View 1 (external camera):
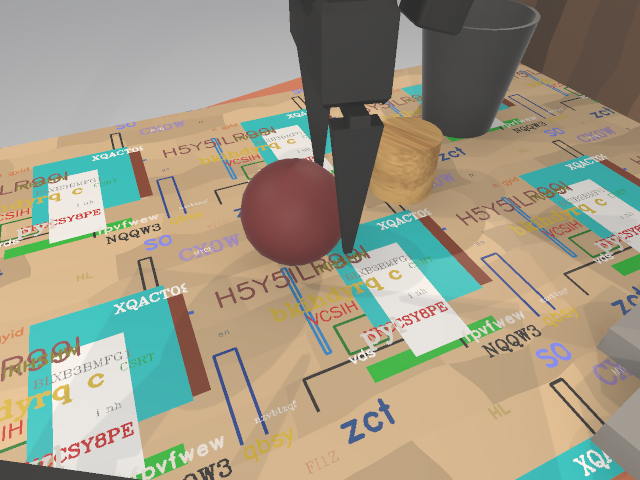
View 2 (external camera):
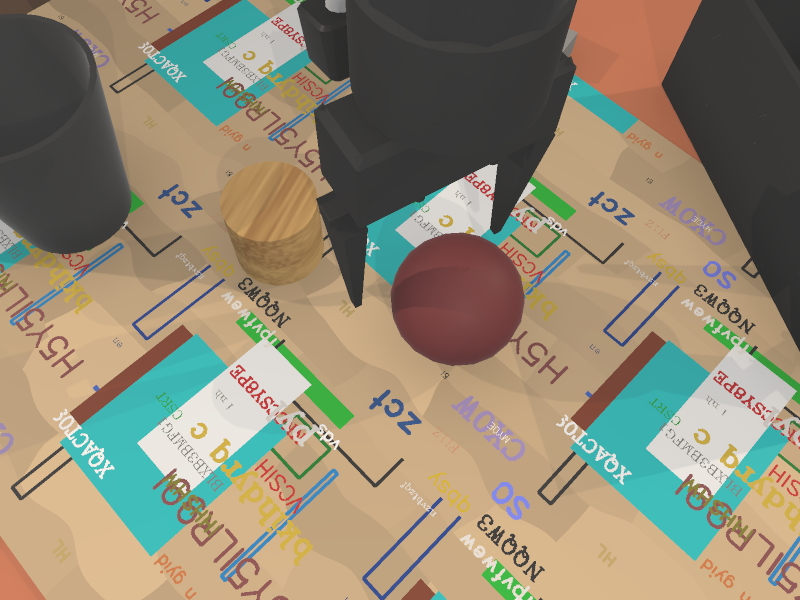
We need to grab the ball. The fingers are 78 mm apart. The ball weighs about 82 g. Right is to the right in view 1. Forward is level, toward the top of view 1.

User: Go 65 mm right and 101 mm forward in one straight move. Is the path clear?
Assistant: No.
